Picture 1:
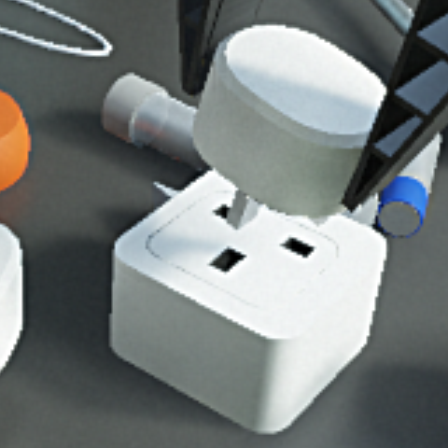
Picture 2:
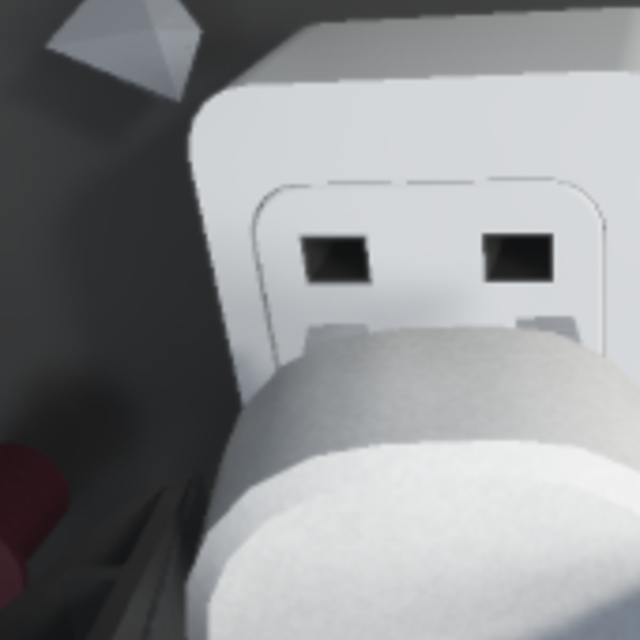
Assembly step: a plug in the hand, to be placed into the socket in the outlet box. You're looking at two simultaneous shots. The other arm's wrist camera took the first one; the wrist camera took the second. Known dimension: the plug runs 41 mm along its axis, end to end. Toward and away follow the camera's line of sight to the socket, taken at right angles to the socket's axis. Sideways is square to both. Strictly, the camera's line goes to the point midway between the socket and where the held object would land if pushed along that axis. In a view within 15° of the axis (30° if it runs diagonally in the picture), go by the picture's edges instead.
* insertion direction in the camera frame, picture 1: [-0.08, 0.79, 0.61]
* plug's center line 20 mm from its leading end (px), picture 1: (281, 148)
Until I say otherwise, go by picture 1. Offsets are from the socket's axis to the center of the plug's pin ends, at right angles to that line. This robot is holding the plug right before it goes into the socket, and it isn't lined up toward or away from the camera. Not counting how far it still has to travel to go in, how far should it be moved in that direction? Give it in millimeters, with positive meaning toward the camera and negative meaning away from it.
-4.3 mm
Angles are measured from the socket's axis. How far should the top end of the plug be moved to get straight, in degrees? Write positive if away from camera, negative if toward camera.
+5°
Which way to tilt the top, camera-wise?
Away from the camera.
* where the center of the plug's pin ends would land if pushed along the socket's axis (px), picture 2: (467, 353)
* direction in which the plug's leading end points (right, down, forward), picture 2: [-0.02, -0.58, 0.81]
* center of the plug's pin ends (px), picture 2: (444, 415)
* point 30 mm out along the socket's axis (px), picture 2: (377, 460)
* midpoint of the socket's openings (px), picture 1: (243, 246)
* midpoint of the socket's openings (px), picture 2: (432, 333)
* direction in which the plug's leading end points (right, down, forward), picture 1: [-0.25, 0.70, 0.67]
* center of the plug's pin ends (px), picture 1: (257, 208)
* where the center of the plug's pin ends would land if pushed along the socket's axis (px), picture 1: (251, 257)
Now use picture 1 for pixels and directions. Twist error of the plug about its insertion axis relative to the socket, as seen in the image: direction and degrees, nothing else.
clockwise 3°
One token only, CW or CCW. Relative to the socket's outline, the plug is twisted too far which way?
CW
